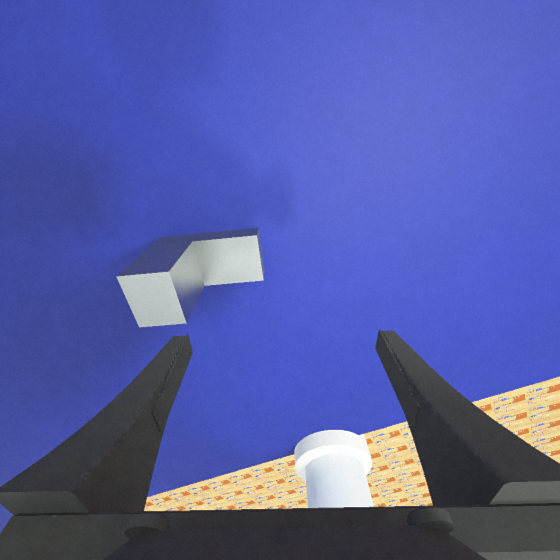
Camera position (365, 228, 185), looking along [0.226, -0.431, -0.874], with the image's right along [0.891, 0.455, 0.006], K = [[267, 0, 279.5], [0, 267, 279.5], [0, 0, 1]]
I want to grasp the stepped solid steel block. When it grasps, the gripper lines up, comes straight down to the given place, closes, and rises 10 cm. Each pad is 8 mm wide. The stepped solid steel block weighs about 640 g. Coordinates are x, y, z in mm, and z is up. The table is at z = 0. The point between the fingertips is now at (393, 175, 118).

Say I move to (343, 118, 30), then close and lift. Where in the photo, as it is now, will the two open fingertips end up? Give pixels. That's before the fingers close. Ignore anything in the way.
(127, 283) and (219, 281)

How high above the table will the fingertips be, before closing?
30 mm

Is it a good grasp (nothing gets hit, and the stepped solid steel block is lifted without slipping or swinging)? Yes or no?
Yes
